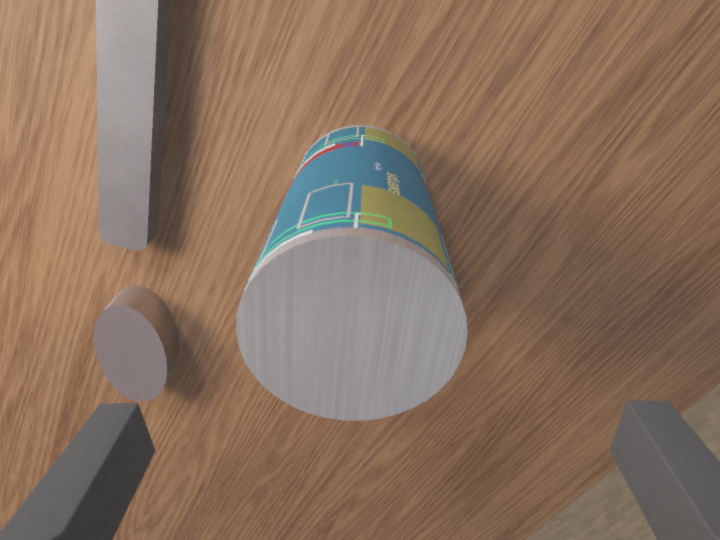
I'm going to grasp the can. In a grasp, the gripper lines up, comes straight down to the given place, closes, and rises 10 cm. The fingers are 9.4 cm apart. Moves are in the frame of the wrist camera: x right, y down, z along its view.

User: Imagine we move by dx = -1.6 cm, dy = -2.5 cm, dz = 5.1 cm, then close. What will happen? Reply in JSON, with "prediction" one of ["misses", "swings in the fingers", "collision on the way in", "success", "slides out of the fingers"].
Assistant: {"prediction": "success"}

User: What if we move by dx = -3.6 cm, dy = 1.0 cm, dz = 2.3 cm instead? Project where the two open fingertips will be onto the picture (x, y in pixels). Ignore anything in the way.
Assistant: (48, 437) and (421, 436)

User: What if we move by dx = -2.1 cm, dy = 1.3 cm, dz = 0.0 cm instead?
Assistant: (46, 491) and (512, 492)
